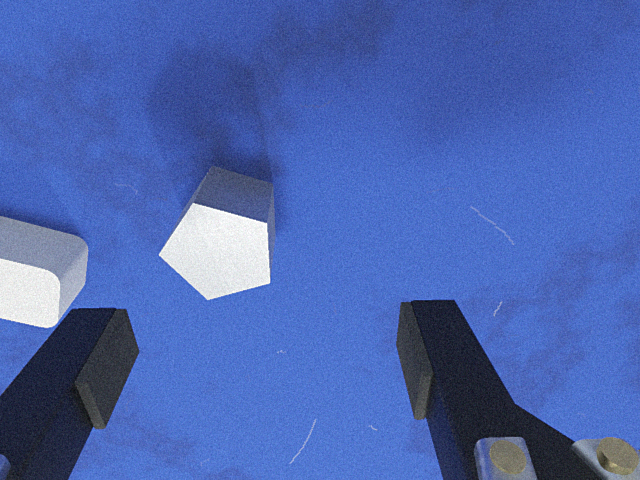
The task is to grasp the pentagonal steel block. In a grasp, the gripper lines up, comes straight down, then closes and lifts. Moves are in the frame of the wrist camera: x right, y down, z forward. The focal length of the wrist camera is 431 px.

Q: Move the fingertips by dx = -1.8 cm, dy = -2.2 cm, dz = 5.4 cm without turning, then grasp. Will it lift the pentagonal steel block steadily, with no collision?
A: Yes

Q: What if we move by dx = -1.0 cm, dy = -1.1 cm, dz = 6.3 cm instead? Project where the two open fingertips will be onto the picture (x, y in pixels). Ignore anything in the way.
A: (180, 263) and (338, 260)

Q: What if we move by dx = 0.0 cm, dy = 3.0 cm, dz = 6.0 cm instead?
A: (207, 380) and (367, 375)
